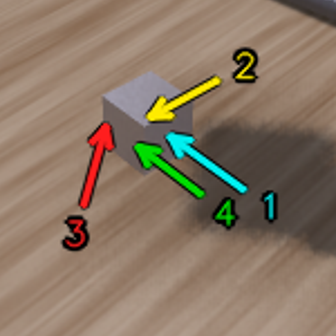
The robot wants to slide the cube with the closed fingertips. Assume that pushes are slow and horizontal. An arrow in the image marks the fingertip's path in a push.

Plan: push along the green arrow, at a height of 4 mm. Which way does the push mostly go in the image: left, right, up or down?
left

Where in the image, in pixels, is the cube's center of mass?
(147, 122)

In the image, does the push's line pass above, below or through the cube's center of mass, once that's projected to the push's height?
Below it

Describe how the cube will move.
It slides, and turns clockwise by about 50° (seen from above).
